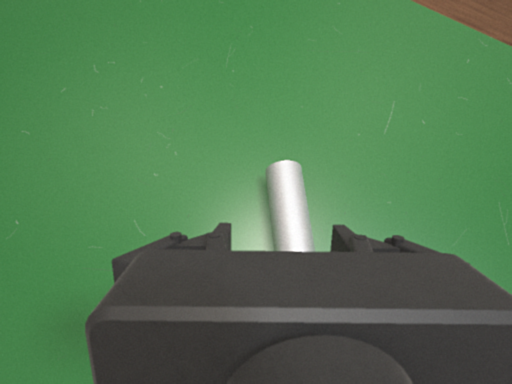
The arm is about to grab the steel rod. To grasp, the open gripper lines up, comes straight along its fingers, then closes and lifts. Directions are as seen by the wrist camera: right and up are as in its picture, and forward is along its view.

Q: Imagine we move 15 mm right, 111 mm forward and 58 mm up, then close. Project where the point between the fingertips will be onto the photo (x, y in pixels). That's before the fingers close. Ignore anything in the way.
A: (288, 151)

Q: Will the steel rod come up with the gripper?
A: No.

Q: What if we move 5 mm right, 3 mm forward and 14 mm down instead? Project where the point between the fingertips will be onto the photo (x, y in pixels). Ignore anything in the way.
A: (291, 270)
